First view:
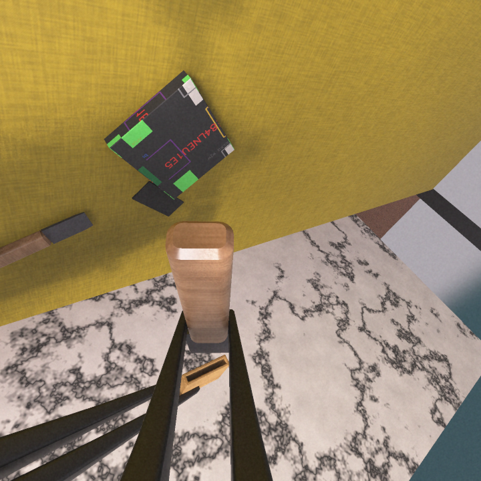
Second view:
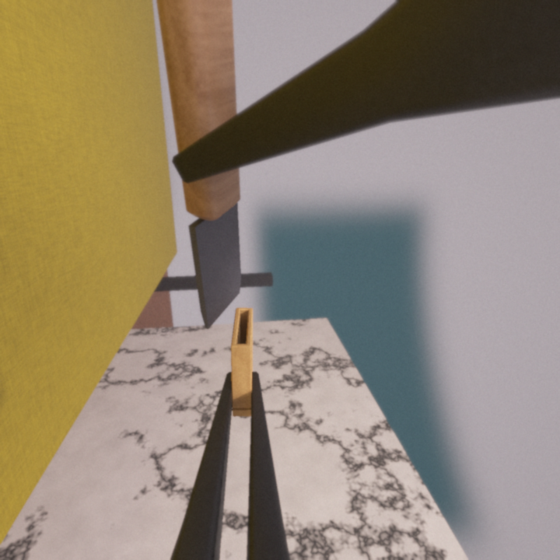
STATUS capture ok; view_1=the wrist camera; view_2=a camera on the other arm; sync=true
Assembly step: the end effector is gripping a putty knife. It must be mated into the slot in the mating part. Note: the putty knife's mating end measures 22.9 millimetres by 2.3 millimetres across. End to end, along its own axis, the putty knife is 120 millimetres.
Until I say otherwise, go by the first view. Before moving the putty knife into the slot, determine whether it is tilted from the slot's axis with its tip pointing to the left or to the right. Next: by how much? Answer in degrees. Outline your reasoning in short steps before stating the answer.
Tip at [211, 351]
50 mm back along its center line: [208, 324]
If it were straight, that would be at [234, 314]
The difference has a component of 25.2 px to the left
At about 2.22 px/mm, that's 25.2 / 2.22 = 11.4 mm
Its back end leans asin(11.4 / 50) = 13° that way, so its tip points to the right
Answer: right, 13°
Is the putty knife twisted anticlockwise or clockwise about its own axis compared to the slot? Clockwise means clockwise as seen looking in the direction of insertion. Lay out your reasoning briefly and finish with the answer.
Across its tip, its midline runs from [191, 352] to [230, 351]
Matched to the slot, that would run from [193, 361] to [228, 342]
So it's rolled about 27° clockwise
Answer: clockwise
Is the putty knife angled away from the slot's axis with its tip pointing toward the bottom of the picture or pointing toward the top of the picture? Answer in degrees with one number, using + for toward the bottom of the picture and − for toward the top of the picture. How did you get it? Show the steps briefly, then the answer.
Tip at [211, 351]
50 mm back along its center line: [208, 324]
If it were straight, that would be at [234, 314]
The difference has a component of 11.7 px toward the bottom of the picture
At about 2.12 px/mm, that's 11.7 / 2.12 = 5.5 mm
Its back end leans asin(5.5 / 50) = 6° that way, so its tip points toward the top of the picture
Answer: -6
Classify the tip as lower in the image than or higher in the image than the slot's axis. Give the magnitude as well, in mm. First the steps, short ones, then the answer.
Tip at [211, 351], slot at [206, 369]
Gap along the axis ≈ 3.3 mm
Pushed straight in, it lands at [209, 353]
Its miss has a component of 15.8 px toward the top of the picture
Scale that way ≈ 1.8 px/mm
Offset = 15.8 / 1.8 = 8.8 mm
Answer: higher, 8.8 mm
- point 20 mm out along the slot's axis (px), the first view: [214, 357]
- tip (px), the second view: [223, 309]
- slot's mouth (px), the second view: [242, 325]
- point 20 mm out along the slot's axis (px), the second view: [242, 272]
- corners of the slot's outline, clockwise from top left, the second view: [240, 309], [248, 309], [246, 343], [236, 343]
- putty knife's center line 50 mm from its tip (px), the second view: [211, 175]
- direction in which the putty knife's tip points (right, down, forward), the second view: [-0.03, 0.79, 0.61]
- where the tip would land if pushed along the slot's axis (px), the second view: [223, 317]
